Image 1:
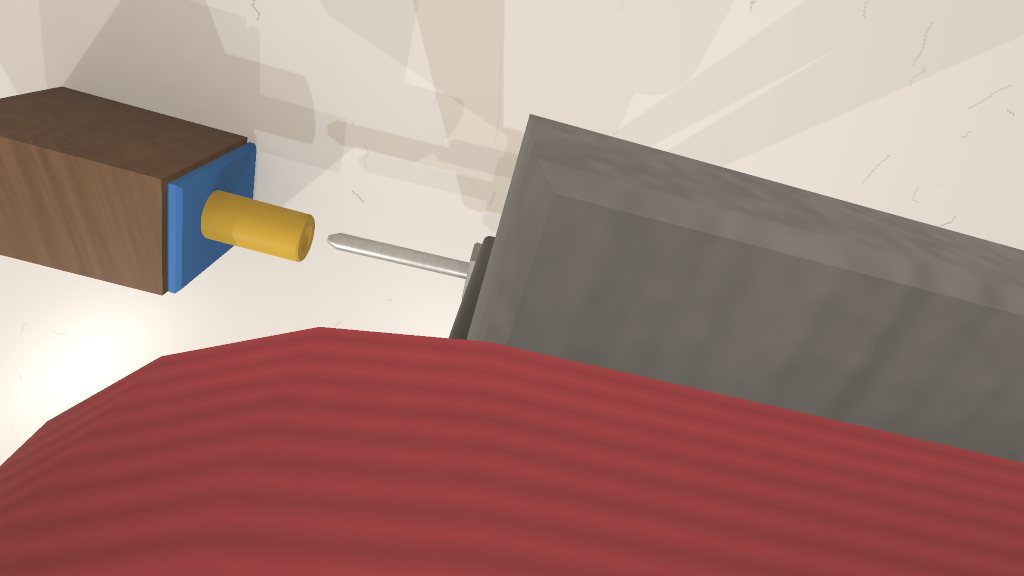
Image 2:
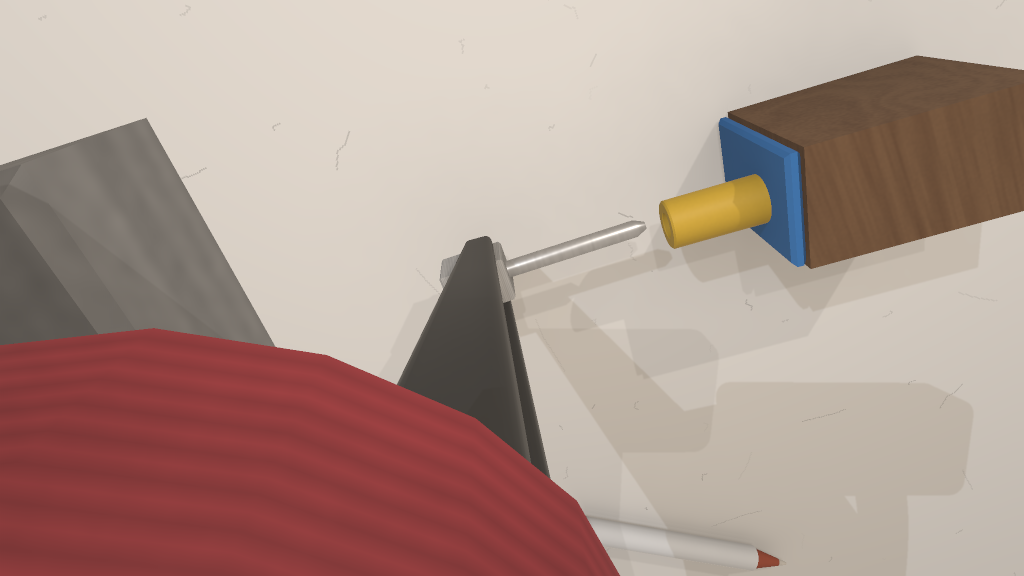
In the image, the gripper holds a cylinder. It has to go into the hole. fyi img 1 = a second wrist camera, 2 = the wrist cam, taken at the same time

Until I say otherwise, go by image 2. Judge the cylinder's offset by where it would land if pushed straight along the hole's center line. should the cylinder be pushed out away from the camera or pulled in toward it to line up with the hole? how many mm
pulled in toward the camera, 2.8 mm
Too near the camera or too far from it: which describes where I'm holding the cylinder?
Too far from it.
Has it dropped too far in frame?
No
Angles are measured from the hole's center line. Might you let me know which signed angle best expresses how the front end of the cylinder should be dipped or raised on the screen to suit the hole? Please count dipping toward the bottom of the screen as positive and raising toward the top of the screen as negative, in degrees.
+2°
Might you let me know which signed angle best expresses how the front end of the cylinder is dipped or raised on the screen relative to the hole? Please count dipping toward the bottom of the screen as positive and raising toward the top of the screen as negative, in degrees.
-2°
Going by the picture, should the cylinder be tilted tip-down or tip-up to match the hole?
tip-down
